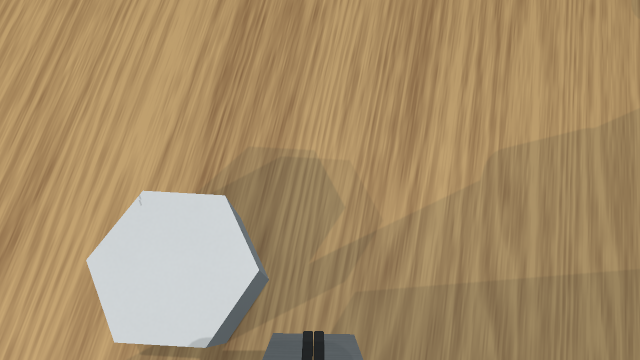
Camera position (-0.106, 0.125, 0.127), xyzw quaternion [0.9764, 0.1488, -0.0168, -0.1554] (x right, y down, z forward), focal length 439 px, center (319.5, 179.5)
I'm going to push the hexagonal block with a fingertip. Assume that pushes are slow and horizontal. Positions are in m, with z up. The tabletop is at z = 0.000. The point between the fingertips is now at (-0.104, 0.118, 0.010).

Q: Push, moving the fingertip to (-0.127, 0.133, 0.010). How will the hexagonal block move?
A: It slides, and turns counterclockwise by about 25° (seen from above).
